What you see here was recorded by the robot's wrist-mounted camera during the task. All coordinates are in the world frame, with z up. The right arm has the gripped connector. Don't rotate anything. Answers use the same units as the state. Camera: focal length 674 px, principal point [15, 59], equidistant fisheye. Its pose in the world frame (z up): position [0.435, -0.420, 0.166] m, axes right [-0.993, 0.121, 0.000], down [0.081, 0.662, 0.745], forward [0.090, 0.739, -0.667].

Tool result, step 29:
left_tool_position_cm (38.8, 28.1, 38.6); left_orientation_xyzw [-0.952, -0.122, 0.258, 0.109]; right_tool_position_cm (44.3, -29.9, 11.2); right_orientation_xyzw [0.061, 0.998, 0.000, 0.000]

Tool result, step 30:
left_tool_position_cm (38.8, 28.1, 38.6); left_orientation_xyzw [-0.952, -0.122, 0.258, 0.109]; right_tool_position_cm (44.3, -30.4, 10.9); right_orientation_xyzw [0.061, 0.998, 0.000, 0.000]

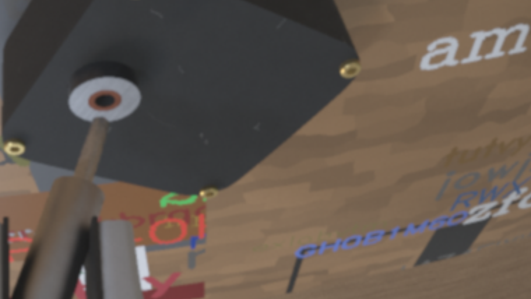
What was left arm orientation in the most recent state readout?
[-0.952, -0.122, 0.258, 0.109]

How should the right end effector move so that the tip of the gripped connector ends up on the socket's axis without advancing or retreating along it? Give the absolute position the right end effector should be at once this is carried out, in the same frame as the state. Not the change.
(44.2, -30.1, 10.9)

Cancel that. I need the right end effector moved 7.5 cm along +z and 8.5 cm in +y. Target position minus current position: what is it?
(0.0, 8.5, 7.5)
